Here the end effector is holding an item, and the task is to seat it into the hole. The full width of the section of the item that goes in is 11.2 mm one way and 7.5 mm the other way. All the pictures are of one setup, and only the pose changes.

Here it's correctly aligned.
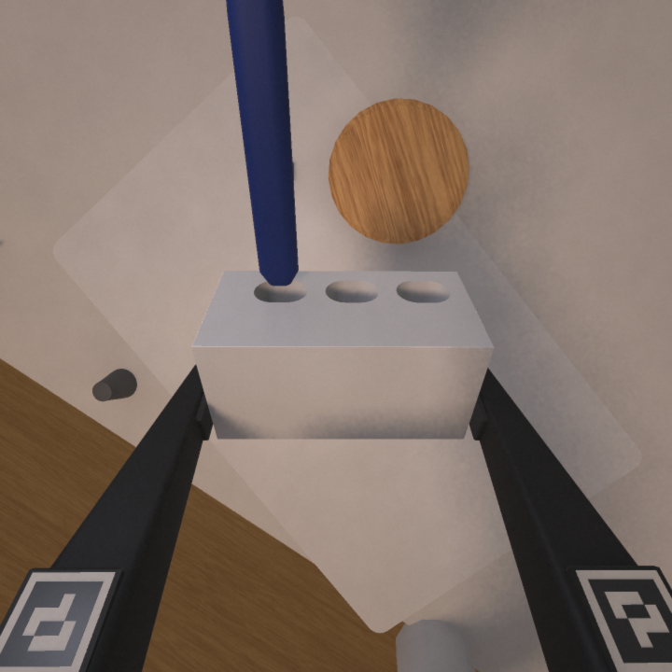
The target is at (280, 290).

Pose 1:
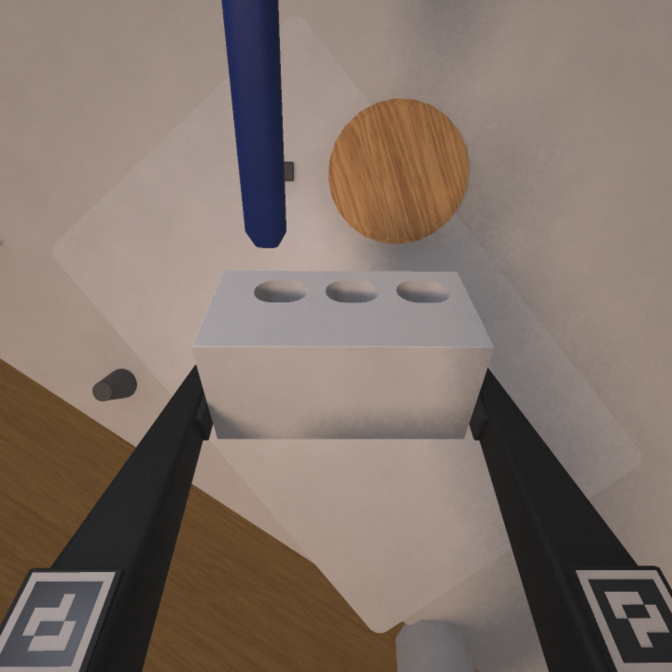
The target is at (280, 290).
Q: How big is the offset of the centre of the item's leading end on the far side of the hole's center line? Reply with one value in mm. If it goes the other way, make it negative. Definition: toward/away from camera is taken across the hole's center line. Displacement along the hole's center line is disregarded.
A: 1.4

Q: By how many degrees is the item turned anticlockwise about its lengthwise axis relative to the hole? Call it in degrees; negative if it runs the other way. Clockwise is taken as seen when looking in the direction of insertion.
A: -2

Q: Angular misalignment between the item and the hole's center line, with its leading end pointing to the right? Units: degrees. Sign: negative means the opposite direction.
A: -2

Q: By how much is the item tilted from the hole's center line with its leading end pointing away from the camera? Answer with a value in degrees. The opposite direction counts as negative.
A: -1

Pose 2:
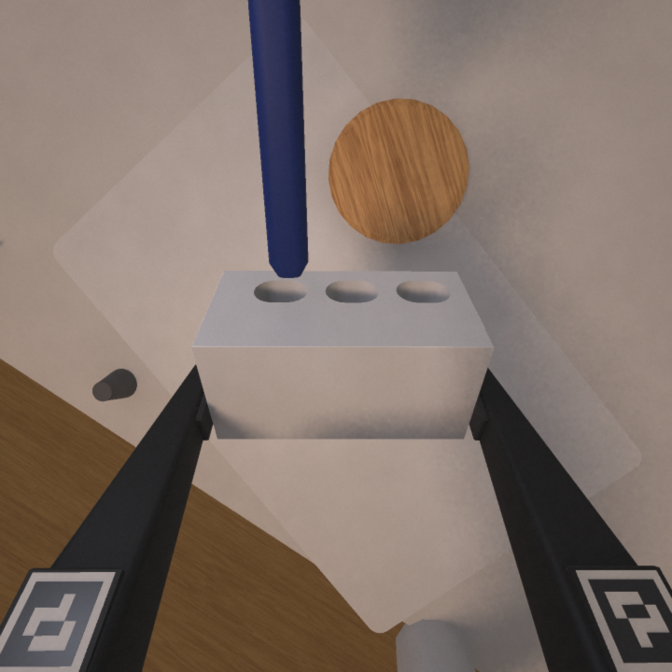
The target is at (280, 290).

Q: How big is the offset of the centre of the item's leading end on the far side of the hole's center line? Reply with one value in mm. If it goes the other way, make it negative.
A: -0.5

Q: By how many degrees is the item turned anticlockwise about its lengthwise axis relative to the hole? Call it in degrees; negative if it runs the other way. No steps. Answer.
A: 2

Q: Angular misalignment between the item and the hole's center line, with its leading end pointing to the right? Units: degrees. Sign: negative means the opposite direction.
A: -1

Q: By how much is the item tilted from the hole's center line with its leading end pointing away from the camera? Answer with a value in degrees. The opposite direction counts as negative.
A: -10

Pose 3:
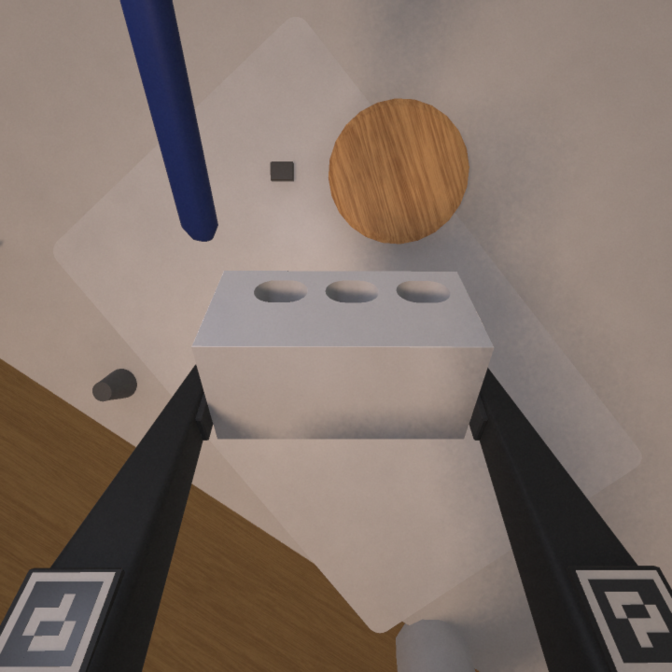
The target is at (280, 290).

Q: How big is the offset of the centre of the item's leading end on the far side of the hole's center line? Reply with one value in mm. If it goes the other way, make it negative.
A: 17.2

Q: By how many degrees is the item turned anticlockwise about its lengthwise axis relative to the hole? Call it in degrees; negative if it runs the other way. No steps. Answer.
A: -20

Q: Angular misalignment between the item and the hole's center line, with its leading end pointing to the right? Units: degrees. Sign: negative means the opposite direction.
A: 1

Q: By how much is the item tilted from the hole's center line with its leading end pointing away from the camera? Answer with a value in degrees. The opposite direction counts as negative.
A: 3

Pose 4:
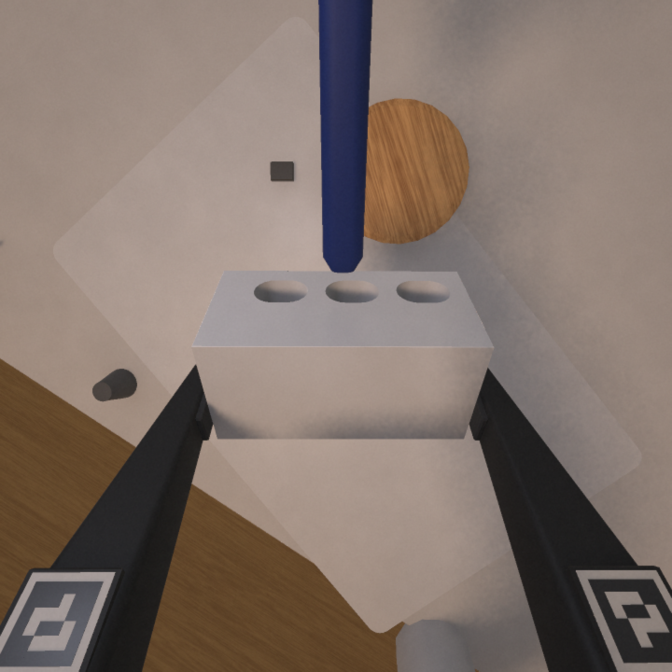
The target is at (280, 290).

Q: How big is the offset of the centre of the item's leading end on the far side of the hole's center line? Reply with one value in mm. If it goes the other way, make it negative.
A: -2.0

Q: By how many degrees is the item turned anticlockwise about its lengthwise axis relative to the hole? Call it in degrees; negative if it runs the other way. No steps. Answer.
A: 0

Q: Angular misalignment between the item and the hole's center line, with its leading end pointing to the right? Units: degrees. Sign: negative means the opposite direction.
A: 0

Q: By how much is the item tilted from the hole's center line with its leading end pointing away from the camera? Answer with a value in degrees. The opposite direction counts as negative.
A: -7

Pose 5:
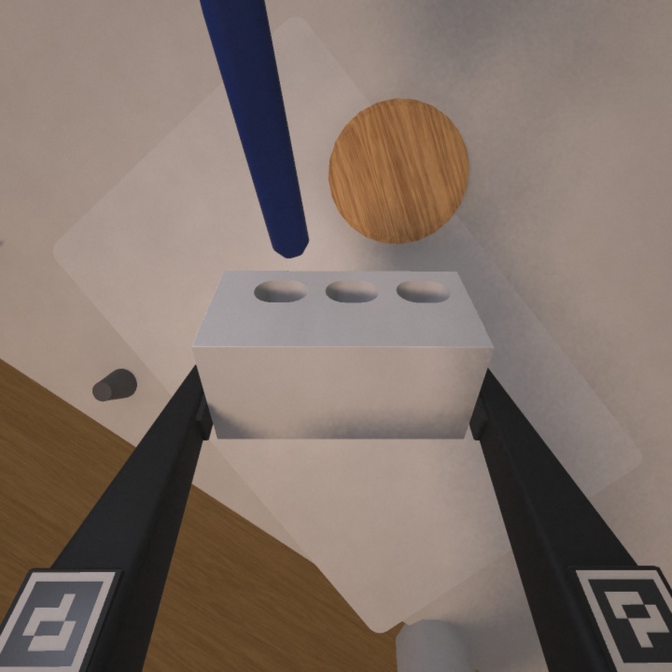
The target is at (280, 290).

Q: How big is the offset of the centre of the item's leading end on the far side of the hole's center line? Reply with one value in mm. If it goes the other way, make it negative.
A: 9.4

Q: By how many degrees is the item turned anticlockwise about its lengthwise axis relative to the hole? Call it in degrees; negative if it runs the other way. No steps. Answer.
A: 17

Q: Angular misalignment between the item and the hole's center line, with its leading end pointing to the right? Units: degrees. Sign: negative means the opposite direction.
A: 8

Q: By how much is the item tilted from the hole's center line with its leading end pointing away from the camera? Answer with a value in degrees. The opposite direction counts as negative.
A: 18

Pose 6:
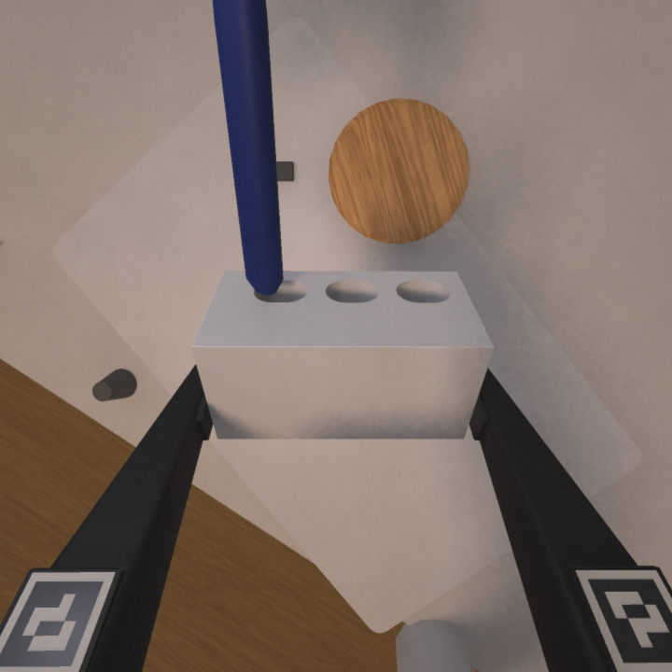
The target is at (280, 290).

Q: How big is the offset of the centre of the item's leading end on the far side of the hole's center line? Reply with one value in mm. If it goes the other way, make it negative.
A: -2.5

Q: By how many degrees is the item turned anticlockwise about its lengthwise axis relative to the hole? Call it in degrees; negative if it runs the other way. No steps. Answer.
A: -30

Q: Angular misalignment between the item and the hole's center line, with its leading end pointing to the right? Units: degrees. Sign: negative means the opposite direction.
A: -1

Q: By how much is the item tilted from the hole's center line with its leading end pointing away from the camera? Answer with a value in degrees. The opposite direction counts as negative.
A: -2
